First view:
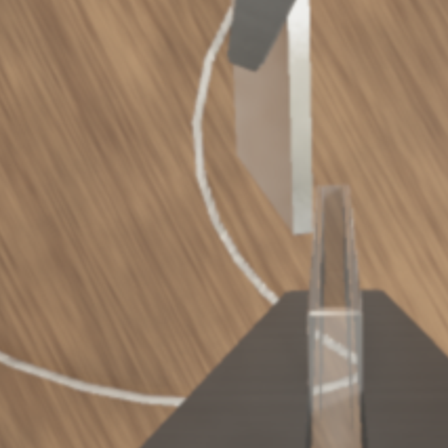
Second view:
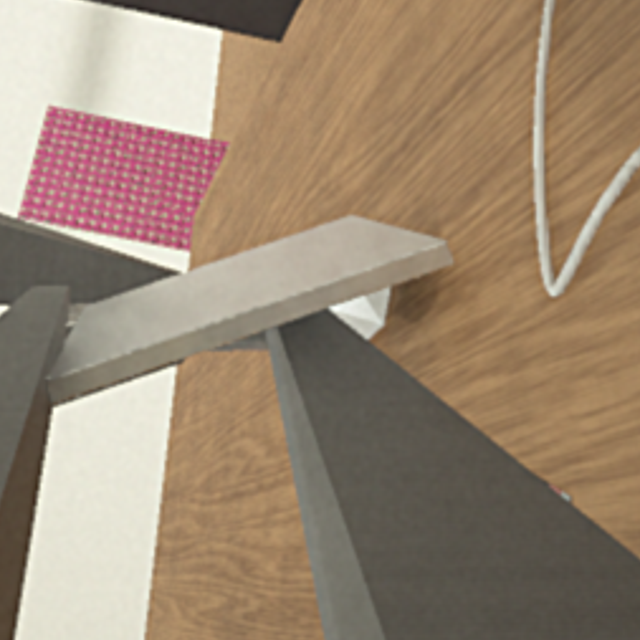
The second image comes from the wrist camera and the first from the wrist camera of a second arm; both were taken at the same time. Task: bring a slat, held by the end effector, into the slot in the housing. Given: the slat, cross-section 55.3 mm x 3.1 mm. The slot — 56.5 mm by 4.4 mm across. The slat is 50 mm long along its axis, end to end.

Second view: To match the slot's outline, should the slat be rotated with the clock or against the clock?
with
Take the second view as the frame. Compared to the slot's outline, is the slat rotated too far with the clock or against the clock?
against
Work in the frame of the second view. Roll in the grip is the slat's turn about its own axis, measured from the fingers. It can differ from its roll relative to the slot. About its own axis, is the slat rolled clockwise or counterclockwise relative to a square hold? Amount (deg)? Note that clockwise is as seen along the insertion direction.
18 deg counterclockwise
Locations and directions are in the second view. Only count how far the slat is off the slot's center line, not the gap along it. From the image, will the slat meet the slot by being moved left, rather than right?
Yes
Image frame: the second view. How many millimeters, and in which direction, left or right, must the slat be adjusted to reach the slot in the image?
12.2 mm, left
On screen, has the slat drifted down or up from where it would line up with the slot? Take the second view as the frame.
Up
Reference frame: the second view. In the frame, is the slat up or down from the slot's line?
It's up from the line in the frame.
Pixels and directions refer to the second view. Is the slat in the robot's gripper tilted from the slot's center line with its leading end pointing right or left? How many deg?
0 deg
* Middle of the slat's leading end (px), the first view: (266, 186)
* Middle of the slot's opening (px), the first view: (333, 231)
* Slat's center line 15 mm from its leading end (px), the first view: (264, 111)
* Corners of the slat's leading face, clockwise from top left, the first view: (236, 155), (249, 154), (312, 233), (293, 235)
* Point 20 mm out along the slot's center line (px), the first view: (332, 121)
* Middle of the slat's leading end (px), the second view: (221, 268)
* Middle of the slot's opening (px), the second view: (159, 333)
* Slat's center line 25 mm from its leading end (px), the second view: (233, 289)
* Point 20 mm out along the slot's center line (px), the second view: (159, 359)
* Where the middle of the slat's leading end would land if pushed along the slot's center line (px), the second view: (219, 264)
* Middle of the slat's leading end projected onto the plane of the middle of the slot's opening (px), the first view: (267, 209)
